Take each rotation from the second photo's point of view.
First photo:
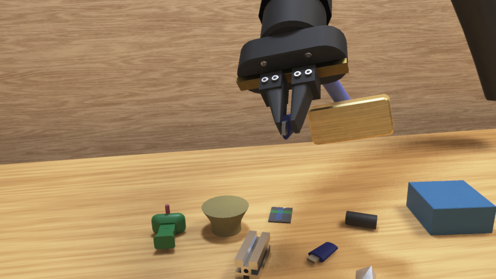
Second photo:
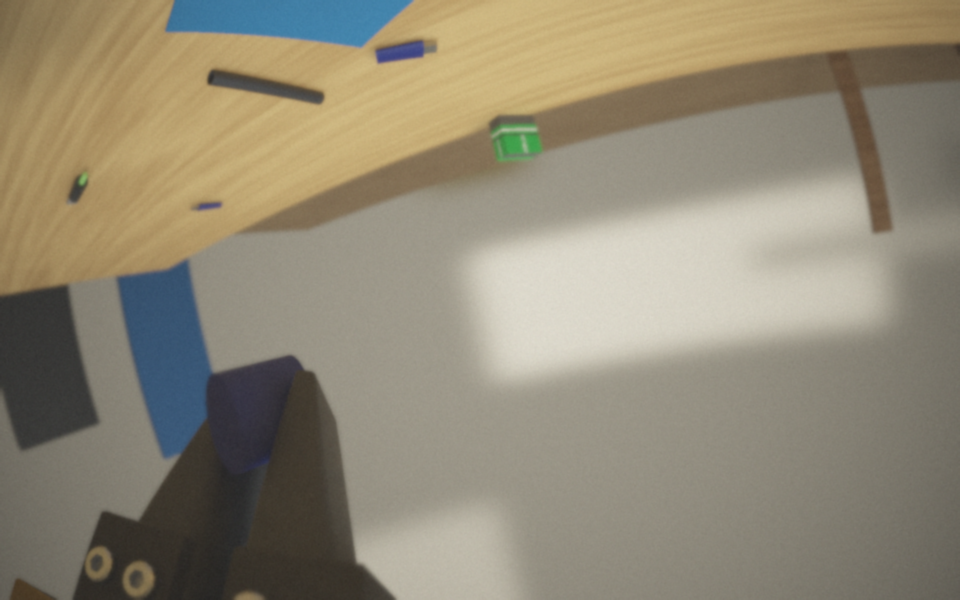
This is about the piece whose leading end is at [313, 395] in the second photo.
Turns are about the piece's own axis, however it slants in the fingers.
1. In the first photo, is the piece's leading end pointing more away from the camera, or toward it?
Toward
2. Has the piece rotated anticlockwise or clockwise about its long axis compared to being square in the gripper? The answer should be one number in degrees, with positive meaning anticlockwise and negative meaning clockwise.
11
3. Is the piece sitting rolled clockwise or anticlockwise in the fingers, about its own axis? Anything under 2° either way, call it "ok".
Anticlockwise
